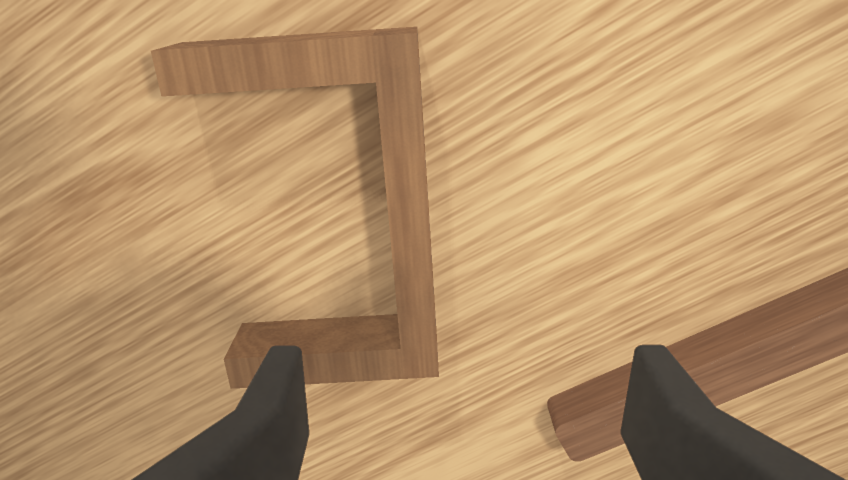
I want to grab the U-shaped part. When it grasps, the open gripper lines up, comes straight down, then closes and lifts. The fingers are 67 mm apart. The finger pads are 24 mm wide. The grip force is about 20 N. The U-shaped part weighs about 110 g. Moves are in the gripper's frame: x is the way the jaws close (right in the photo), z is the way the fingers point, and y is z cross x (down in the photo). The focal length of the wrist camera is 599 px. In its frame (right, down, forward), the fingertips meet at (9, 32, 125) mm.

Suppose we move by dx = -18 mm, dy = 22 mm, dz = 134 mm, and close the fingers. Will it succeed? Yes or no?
No

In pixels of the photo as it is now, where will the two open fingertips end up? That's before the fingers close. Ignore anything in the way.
(320, 234) and (477, 234)
